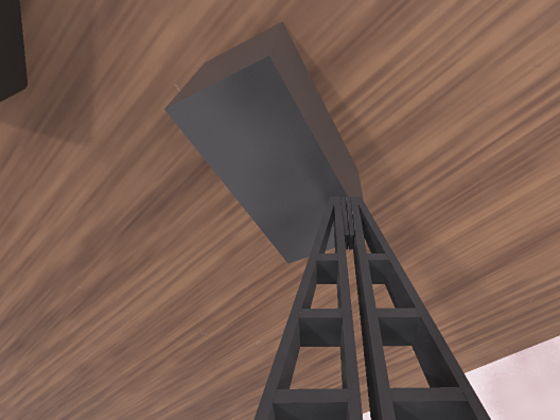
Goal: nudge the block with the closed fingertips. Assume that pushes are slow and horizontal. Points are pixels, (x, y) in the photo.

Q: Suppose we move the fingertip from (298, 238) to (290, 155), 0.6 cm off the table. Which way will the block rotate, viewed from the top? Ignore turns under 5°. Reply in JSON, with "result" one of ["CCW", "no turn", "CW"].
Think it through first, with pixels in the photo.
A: In the photo, it goes mostly up.
The center of mass is at (285, 147). Projected to the push's height, it's at (288, 128).
The push's line passes through the center of mass.
Pushing up, through the center of mass, slides it with almost no turn.
Answer: {"result": "no turn"}
